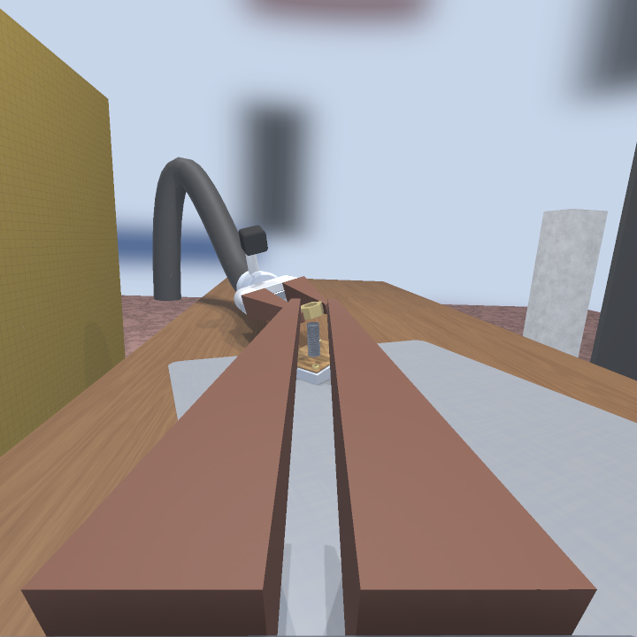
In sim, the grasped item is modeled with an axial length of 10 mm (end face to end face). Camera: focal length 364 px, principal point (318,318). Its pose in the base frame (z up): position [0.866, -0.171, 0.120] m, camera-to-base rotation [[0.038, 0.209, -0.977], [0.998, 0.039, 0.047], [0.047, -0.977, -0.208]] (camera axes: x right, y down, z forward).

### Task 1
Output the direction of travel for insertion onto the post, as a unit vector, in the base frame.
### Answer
[-0.11, 0.09, -0.99]

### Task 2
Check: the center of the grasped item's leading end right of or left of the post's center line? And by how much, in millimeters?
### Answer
Right, 1 mm

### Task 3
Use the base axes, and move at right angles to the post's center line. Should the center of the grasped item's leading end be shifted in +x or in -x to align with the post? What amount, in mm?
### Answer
Unclear from this view: somewhere between 7 mm -x and 5 mm +x. A closer look or another angle would help.

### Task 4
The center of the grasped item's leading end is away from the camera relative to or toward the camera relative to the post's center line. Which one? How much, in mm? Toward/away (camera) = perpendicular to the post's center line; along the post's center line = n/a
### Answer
Unclear from this view: somewhere between 8 mm toward and 4 mm away. I'd look again from closer, or from another side.

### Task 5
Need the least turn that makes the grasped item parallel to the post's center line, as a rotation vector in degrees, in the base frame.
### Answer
[-11, 3, 1]

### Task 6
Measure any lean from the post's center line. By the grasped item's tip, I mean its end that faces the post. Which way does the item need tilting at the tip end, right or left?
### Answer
Left

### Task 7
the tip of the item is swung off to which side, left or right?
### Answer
right

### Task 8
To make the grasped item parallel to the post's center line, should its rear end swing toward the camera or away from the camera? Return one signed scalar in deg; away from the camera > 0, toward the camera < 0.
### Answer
-3

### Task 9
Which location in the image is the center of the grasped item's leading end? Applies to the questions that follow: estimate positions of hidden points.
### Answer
(313,315)

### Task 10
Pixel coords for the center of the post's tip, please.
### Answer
(312,323)

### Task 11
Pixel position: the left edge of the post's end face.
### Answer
(306,324)

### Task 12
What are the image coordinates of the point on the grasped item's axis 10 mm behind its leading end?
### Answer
(310,305)

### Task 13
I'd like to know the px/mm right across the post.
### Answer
1.1

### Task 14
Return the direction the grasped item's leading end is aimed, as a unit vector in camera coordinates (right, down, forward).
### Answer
[0.23, 0.93, 0.27]

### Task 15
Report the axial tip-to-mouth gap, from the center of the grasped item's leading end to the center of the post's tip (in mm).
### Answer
8 mm

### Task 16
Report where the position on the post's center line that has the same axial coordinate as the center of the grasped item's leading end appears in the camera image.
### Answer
(312,315)

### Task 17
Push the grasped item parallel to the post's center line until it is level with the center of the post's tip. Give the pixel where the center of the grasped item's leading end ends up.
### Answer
(313,324)

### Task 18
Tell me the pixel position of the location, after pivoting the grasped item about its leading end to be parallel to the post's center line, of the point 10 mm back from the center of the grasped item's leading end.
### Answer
(312,305)

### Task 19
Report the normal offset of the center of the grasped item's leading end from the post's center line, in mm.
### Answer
2 mm
